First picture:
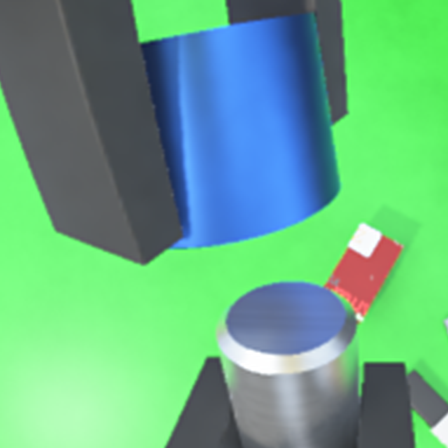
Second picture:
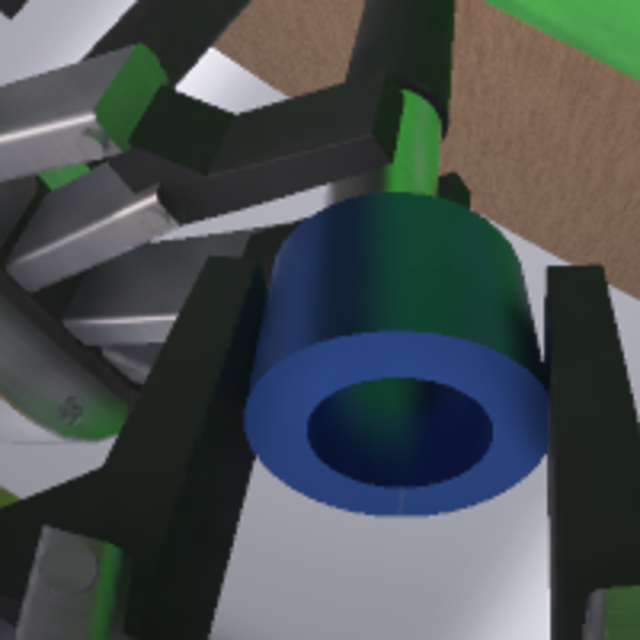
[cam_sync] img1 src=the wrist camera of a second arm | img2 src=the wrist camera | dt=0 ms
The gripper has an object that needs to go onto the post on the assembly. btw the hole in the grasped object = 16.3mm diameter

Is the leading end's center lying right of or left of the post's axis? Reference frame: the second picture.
Right

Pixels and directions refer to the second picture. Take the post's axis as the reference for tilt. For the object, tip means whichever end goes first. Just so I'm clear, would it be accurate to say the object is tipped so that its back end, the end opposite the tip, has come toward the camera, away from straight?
Yes

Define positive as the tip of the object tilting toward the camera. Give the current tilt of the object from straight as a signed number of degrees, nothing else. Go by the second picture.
-10

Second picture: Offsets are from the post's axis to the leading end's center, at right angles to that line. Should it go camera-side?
No.

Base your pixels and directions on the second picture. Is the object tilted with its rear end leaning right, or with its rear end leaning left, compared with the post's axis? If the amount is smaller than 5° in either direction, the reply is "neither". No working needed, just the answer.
neither

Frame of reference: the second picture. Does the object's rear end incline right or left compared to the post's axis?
Right
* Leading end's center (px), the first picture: (227, 203)
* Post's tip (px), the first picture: (285, 315)
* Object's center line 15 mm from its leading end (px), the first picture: (202, 78)
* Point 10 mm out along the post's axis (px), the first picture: (275, 239)
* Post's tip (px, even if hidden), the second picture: (368, 292)
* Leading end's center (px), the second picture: (398, 292)
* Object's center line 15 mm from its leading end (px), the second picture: (399, 394)
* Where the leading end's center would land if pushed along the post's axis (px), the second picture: (404, 234)
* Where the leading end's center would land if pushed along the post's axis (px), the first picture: (237, 265)

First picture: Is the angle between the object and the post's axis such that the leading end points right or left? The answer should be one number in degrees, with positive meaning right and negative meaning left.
4

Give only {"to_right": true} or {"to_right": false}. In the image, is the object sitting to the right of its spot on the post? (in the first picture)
{"to_right": false}

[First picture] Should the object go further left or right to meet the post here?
right

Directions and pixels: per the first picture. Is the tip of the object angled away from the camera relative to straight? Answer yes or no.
no
